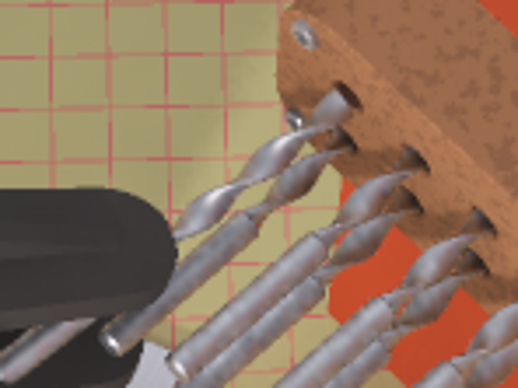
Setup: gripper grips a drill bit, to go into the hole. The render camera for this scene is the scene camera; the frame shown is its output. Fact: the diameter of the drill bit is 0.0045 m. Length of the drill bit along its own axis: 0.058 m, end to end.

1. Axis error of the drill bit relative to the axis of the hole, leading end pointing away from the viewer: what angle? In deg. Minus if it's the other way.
-13
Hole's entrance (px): (348, 98)
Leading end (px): (344, 101)
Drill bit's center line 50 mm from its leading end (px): (46, 337)

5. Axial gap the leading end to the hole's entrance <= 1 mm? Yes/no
Yes
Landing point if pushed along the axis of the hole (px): (348, 98)
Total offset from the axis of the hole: 0.0 mm
